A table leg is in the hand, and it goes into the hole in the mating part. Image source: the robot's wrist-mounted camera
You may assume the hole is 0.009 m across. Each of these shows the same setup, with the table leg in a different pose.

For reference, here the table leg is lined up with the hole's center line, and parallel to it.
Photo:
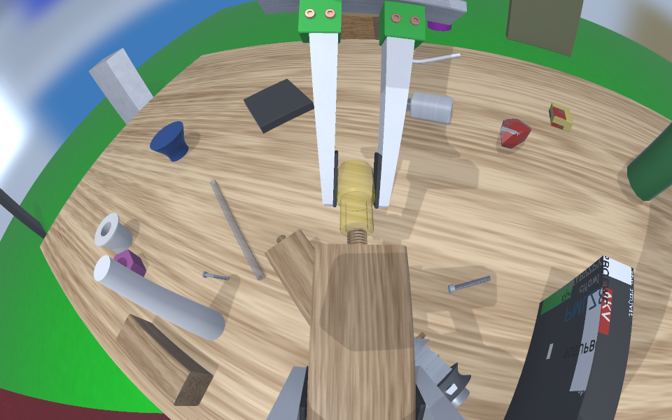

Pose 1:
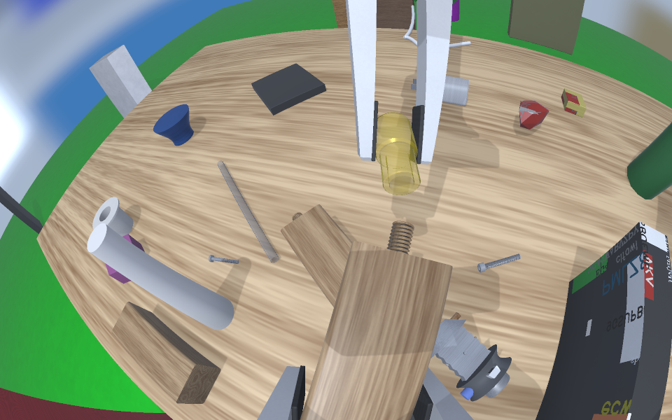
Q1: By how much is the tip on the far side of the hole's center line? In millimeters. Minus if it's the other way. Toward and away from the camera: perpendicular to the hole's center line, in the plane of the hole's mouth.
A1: 7.2

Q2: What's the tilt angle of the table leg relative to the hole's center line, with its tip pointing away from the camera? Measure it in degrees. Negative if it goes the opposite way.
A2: -11.2

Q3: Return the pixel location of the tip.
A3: (403, 224)

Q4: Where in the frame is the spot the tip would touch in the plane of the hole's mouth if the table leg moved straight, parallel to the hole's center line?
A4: (399, 196)

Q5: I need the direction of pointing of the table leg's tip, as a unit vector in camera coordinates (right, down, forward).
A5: [0.28, -0.92, 0.28]

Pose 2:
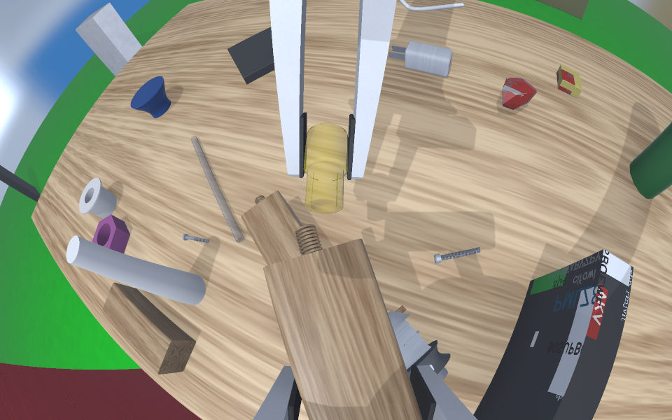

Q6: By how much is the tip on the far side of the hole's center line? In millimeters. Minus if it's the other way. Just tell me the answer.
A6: 4.4

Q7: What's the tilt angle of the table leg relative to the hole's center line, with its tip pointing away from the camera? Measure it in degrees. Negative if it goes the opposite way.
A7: 1.6

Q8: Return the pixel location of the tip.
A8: (304, 228)

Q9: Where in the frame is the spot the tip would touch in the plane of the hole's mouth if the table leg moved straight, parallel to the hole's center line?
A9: (306, 210)

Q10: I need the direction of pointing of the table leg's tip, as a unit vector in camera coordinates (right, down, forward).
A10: [-0.30, -0.89, 0.36]

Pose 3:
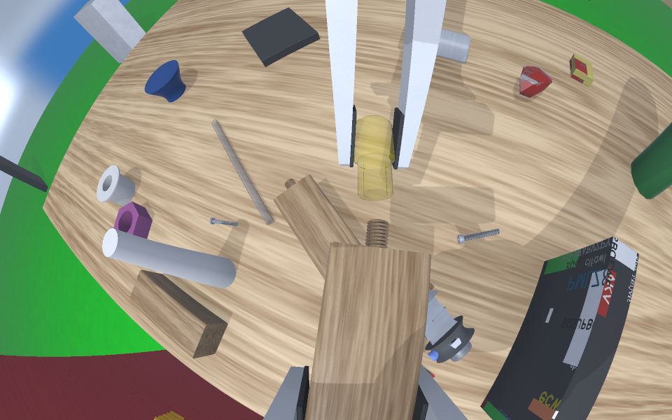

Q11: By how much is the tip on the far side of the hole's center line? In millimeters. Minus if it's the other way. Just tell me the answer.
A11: -3.0

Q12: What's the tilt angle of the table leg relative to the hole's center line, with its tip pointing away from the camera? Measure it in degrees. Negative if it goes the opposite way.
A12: 4.7

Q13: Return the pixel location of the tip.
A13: (378, 222)

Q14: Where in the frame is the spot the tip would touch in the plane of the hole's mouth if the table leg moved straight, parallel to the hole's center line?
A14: (377, 192)

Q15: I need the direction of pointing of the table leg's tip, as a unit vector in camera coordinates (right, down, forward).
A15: [0.14, -0.93, 0.35]

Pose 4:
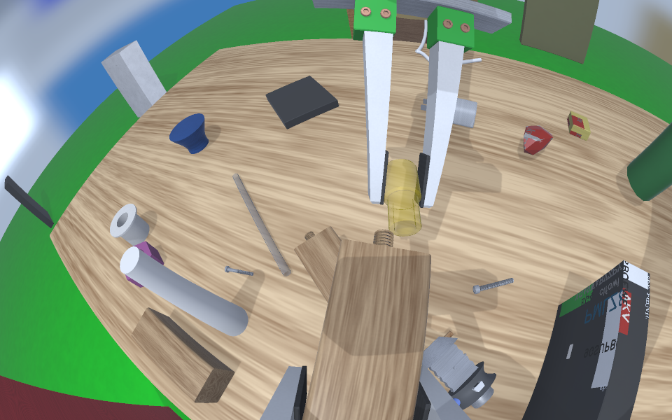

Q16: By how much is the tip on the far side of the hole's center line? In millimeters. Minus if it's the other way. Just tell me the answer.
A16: -2.0

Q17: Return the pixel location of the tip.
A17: (384, 234)

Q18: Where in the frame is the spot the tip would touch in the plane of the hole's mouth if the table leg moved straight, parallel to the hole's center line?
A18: (384, 227)

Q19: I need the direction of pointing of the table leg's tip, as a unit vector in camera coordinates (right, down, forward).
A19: [0.20, -0.83, 0.52]

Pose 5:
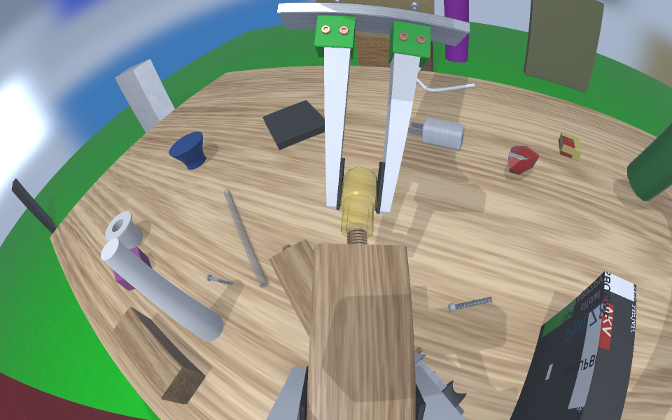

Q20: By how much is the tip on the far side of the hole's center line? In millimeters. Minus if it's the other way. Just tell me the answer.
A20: -3.6

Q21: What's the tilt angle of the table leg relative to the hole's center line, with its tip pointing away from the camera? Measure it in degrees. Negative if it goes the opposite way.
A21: -6.2

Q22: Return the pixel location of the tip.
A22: (356, 232)

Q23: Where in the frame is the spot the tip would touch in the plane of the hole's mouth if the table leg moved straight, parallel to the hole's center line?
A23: (357, 226)

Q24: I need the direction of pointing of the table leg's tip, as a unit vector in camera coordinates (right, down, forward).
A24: [0.03, -0.84, 0.55]

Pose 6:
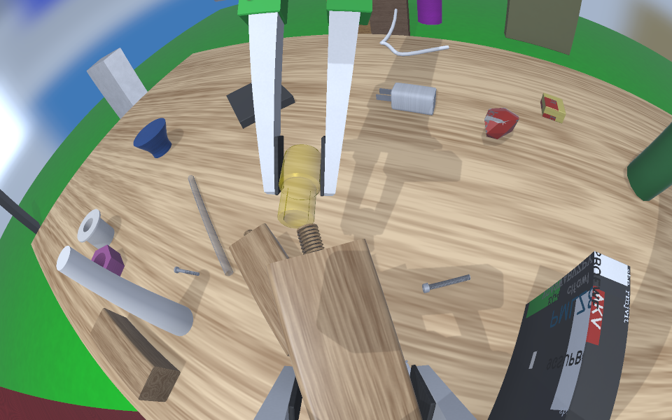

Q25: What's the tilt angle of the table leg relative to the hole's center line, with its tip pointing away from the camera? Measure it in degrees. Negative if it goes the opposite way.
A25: -8.8

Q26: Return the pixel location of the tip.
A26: (306, 227)

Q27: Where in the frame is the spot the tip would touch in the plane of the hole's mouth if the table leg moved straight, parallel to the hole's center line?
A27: (307, 220)

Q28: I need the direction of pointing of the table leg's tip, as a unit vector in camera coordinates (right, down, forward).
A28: [-0.28, -0.89, 0.36]

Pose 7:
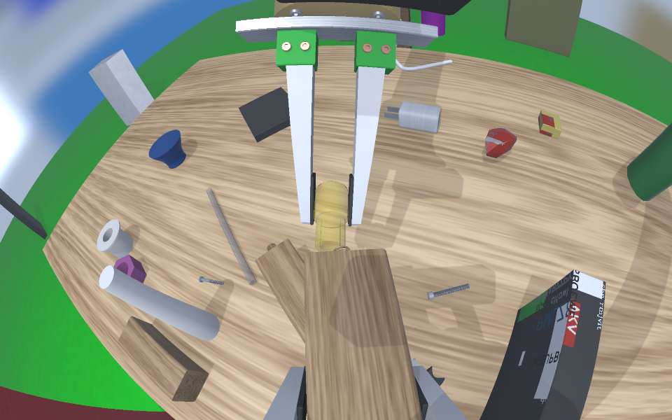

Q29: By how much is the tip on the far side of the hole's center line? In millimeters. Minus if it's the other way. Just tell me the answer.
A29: -0.4

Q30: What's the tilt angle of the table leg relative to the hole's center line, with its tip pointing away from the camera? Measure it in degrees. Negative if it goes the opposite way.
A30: 15.4

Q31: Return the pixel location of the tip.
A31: (341, 251)

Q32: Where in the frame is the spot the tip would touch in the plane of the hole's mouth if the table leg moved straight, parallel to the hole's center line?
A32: (341, 247)

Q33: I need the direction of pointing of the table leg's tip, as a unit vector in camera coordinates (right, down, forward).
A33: [-0.06, -0.66, 0.75]
